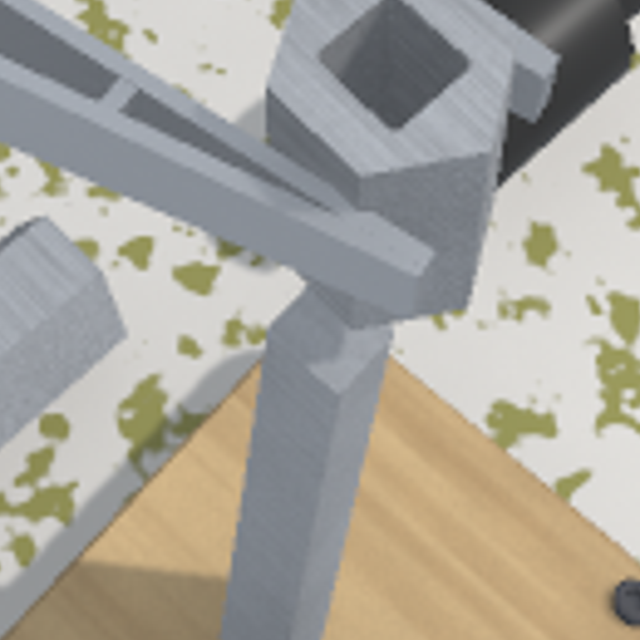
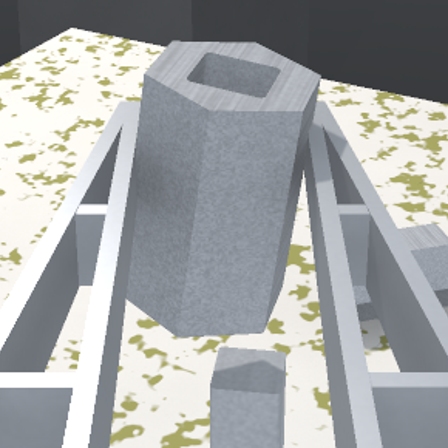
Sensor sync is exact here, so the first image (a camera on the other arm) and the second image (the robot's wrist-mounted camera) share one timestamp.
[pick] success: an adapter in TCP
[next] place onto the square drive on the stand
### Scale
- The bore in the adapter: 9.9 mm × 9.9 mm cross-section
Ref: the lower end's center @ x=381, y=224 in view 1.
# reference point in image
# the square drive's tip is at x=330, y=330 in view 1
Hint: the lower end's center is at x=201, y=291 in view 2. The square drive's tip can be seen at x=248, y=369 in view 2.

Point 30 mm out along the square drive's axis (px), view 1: x=363, y=165
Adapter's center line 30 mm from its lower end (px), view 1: x=392, y=71
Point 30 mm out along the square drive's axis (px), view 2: x=251, y=174
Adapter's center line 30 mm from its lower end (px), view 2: x=232, y=89
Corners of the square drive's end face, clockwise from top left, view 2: x=219, y=346, x=286, y=352, x=280, y=394, x=209, y=388
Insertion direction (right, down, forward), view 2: [0.00, 0.92, 0.39]
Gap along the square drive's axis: 0.0120 m
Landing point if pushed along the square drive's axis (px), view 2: x=202, y=366
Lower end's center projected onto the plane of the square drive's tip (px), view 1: x=368, y=287
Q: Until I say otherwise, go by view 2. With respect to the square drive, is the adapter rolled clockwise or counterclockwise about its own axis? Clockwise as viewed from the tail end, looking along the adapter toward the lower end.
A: Clockwise
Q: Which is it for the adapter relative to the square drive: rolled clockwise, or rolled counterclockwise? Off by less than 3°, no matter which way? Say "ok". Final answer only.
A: Clockwise
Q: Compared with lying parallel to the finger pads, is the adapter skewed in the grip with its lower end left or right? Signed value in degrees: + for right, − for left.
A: -8
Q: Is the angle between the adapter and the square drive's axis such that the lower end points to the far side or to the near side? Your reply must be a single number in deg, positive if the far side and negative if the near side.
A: +1
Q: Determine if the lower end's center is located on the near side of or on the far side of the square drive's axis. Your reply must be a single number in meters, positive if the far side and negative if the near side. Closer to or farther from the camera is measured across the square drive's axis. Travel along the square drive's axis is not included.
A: +0.0007
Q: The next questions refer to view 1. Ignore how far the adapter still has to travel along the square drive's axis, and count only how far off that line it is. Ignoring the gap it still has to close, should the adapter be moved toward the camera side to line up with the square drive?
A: Yes
